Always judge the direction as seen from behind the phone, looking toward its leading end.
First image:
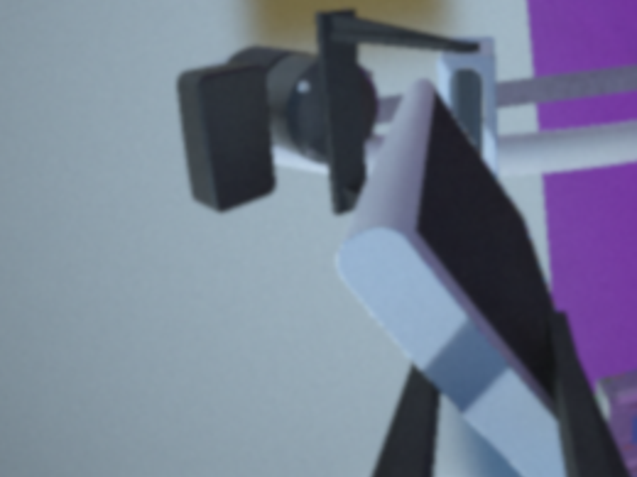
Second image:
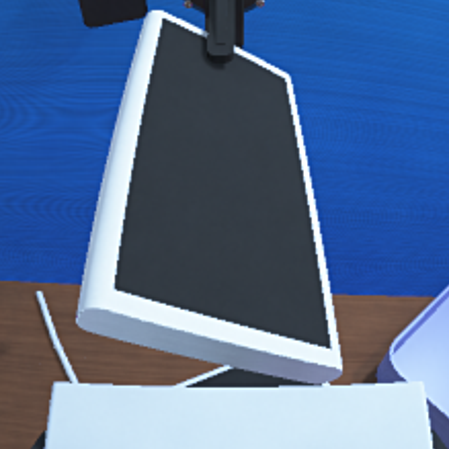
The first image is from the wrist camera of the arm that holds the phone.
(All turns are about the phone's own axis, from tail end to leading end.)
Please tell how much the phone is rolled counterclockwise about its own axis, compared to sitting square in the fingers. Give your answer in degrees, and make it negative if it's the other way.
31.5
